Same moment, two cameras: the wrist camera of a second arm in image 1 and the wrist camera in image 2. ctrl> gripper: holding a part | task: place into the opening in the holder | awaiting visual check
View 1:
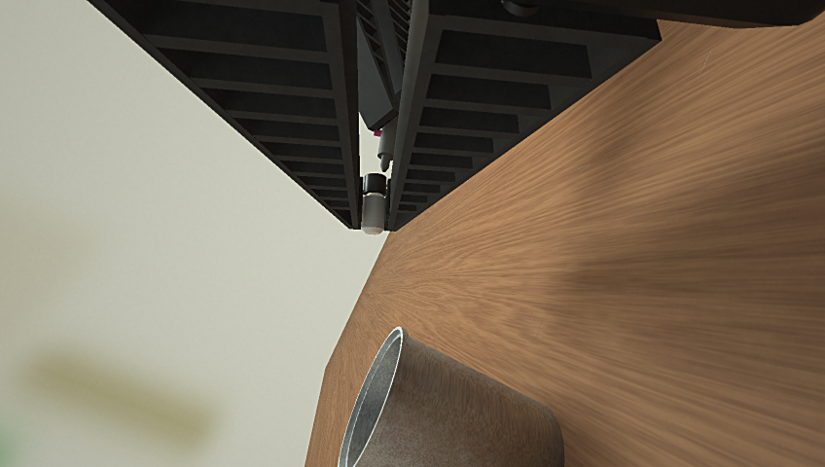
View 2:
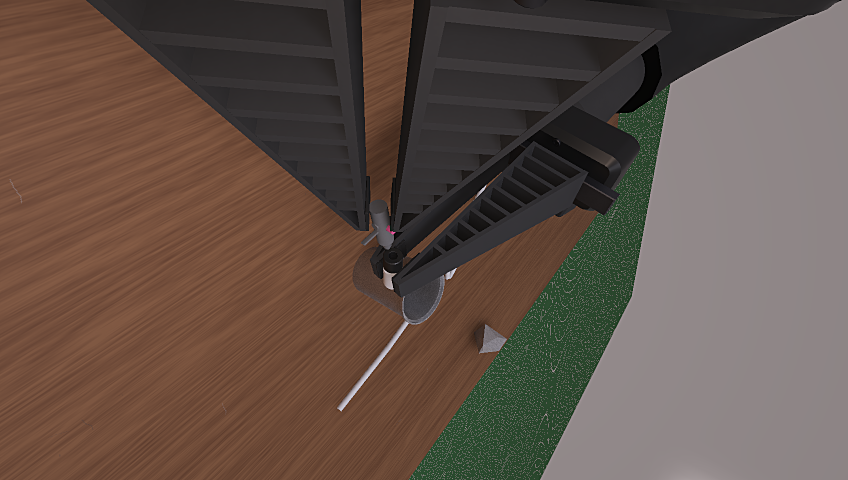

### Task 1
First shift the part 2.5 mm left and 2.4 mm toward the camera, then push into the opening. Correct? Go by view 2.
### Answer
Not yet. That move goes the wrong way. Tilt the part's back end 8° right, pivoting on its tip. Move the part 2.5 mm right and 2.4 mm toward the camera. Then guide it straight in.
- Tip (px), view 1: [383, 171]
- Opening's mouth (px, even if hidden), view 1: [375, 176]
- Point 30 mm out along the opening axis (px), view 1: [379, 113]
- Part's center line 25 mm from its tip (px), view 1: [391, 122]
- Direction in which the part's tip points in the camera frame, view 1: [-0.12, 0.95, -0.29]
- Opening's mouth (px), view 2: [393, 255]
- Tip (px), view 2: [387, 248]
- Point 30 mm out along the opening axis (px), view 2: [393, 213]
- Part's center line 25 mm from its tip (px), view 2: [379, 213]
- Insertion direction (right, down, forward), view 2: [-0.07, 0.61, 0.79]
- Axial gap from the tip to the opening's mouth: 2.7 mm
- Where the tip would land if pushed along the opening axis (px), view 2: [387, 251]
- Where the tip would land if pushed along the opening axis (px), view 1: [383, 177]
